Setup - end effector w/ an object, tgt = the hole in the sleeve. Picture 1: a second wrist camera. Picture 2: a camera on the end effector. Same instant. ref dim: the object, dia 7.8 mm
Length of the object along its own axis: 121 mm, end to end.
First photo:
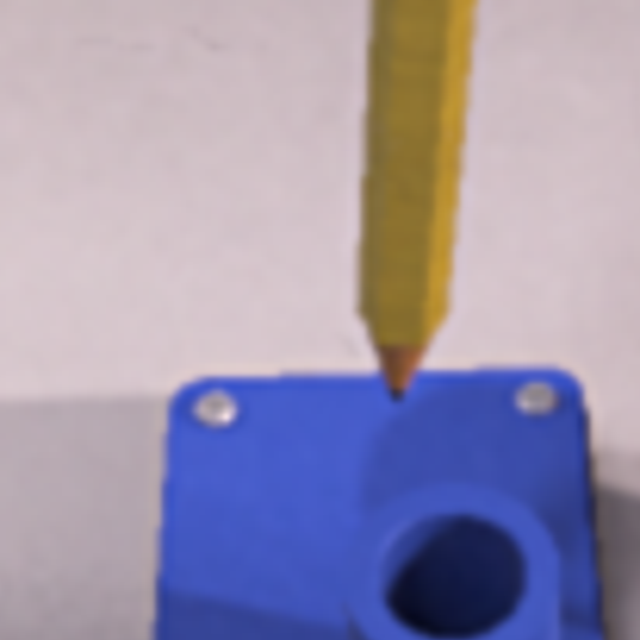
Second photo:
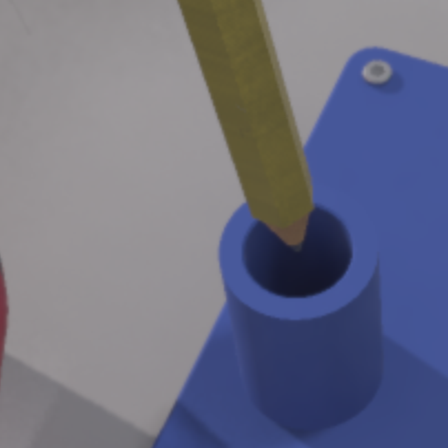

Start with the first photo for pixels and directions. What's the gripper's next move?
Swing the object's tail end 4.6° left and 2.8° towards the camera, pivoting on its leading end. Move the object 4.3 mm right and 8.2 mm towards the camera. Then guide it straight in.
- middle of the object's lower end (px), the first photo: [396, 399]
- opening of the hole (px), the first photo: [452, 574]
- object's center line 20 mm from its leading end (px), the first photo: [407, 243]
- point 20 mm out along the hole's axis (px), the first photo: [448, 447]
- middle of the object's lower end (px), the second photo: [297, 248]
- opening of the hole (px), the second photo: [298, 249]
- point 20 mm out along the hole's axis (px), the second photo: [287, 161]
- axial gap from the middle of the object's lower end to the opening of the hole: 15.9 mm
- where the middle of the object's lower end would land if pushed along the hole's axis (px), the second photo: [305, 314]
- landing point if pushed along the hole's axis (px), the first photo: [402, 500]
